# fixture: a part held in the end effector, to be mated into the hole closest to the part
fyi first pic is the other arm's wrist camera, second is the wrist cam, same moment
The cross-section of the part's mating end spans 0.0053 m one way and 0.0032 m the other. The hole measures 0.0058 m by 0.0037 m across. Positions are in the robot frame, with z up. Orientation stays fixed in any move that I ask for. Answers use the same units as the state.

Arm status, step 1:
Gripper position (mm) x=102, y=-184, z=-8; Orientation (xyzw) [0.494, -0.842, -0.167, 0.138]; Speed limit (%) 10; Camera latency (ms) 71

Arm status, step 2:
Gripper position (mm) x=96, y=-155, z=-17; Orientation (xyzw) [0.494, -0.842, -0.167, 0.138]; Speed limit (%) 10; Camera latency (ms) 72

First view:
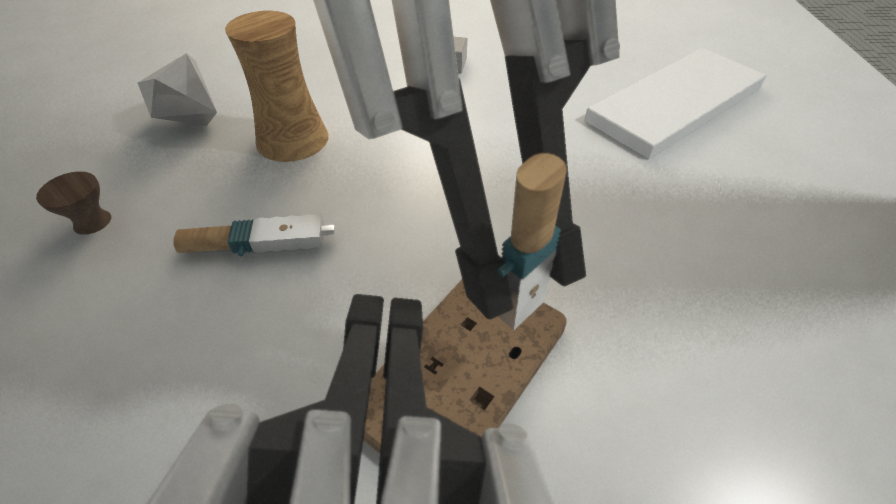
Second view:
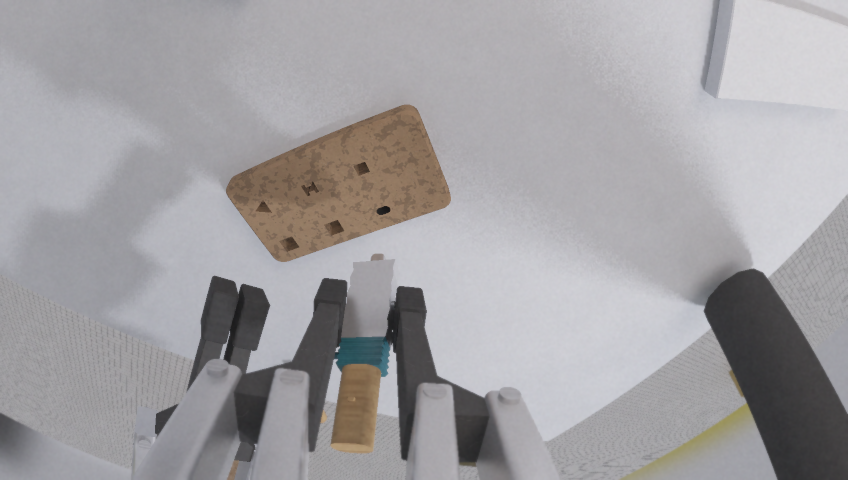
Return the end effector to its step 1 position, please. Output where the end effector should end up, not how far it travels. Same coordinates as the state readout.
x=102, y=-184, z=-8
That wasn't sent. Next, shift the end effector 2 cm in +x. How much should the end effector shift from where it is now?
x=20, y=0, z=0
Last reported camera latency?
72 ms
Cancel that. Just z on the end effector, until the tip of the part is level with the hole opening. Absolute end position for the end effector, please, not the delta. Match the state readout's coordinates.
x=96, y=-155, z=-44
